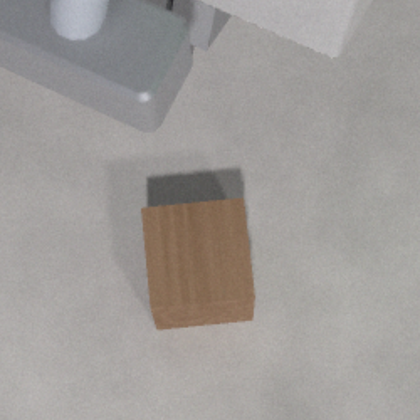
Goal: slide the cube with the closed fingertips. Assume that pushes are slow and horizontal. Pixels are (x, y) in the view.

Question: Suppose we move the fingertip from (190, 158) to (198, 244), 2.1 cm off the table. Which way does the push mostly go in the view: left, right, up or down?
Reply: down

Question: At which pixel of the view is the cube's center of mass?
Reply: (198, 266)

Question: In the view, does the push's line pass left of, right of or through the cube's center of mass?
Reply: Through it

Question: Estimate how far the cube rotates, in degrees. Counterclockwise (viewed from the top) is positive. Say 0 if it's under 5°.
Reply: 0
